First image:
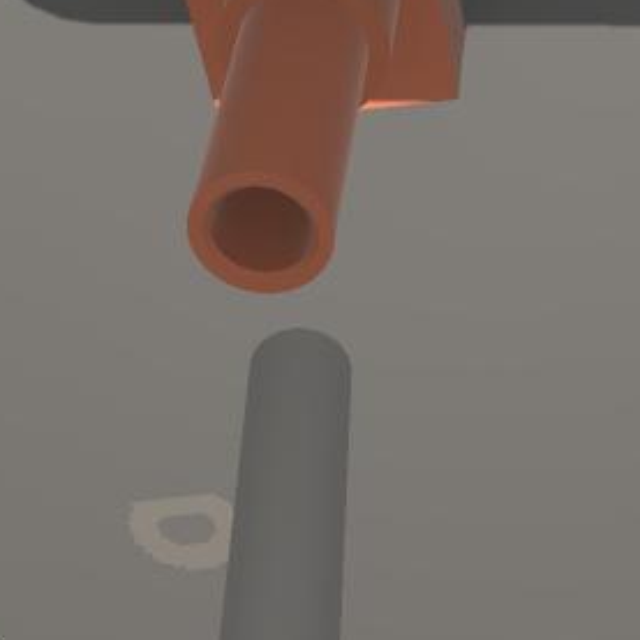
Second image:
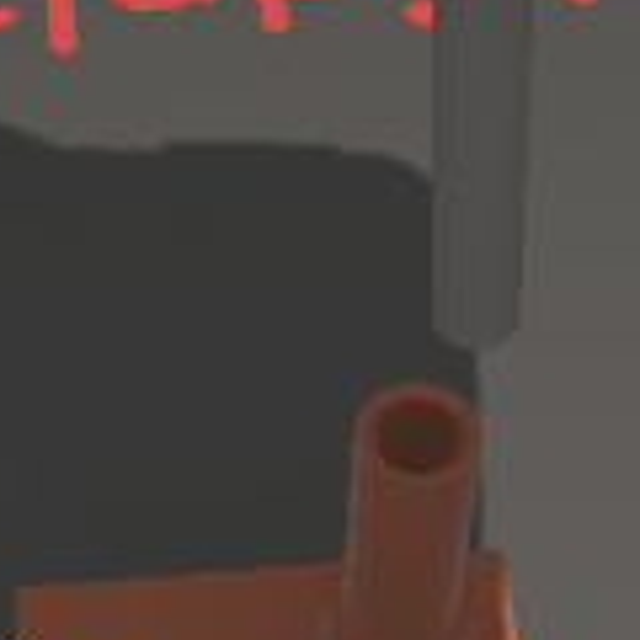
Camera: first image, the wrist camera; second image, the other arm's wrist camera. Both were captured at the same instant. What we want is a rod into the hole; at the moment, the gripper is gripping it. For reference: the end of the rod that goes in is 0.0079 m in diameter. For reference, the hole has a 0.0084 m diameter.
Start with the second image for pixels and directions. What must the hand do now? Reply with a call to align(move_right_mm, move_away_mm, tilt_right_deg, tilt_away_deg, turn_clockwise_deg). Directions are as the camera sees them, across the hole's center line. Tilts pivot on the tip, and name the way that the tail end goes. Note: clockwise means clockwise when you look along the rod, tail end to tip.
align(-3.9, -4.8, 4, -4, 0)
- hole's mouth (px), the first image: [260, 233]
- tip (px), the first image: [300, 370]
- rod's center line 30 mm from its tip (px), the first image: [280, 636]
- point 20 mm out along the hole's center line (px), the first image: [224, 391]
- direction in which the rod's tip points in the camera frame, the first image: [-0.01, -0.62, 0.78]
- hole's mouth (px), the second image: [418, 433]
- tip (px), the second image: [475, 316]
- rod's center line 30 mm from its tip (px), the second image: [481, 53]
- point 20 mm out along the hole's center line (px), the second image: [432, 295]
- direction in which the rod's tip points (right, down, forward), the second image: [0.11, 0.66, 0.74]
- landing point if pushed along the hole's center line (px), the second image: [465, 397]
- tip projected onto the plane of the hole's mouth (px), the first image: [317, 278]
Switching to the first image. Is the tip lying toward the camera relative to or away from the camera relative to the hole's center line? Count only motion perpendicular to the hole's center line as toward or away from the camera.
away
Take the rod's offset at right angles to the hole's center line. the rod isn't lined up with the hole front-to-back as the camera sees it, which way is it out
back, away from the camera
